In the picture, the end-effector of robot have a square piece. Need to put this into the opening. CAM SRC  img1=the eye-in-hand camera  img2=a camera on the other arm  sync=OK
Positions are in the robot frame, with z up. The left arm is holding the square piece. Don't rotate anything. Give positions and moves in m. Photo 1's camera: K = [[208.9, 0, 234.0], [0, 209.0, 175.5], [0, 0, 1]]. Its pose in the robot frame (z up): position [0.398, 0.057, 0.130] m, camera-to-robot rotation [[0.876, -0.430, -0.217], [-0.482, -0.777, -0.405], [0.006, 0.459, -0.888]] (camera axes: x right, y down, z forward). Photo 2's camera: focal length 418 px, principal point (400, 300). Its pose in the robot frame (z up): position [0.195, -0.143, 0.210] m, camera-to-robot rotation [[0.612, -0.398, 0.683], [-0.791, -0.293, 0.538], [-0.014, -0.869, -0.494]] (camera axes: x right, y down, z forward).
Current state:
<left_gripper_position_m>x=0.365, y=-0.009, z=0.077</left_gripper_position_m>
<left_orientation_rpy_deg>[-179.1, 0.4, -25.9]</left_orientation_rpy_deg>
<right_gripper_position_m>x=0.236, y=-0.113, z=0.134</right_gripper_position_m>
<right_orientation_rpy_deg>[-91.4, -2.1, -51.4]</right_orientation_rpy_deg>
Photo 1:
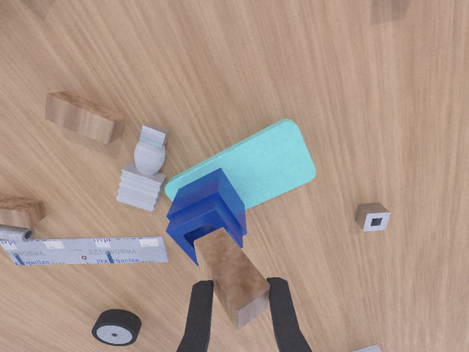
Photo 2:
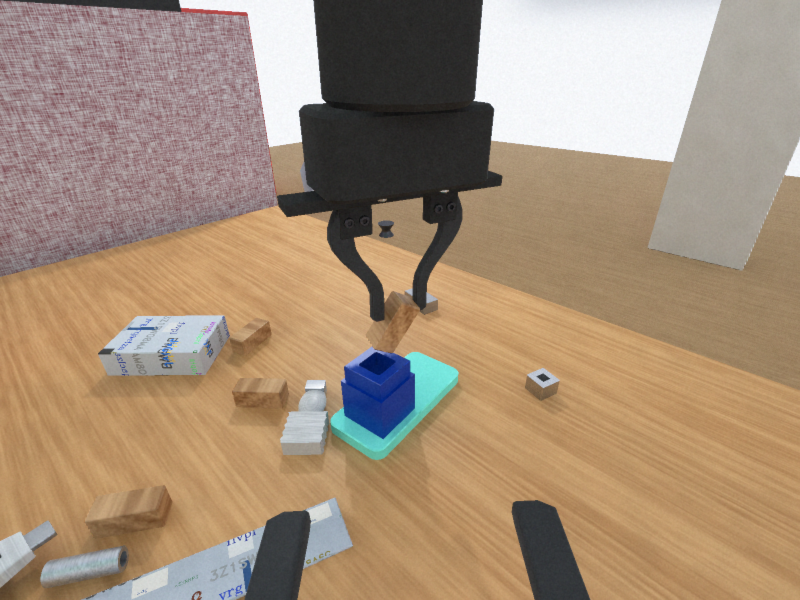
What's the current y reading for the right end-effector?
-0.113 m

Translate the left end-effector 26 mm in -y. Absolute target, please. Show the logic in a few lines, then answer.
Now at x=0.365, y=-0.009, z=0.077
Move by x=0.000, y=-0.026, z=0.000
x: 0.365 + 0.000 = 0.365
y: -0.009 - 0.026 = -0.035
z: 0.077 + 0.000 = 0.077
So: x=0.365, y=-0.035, z=0.077

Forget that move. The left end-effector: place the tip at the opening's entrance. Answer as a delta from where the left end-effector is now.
x=-0.006, y=-0.004, z=-0.008
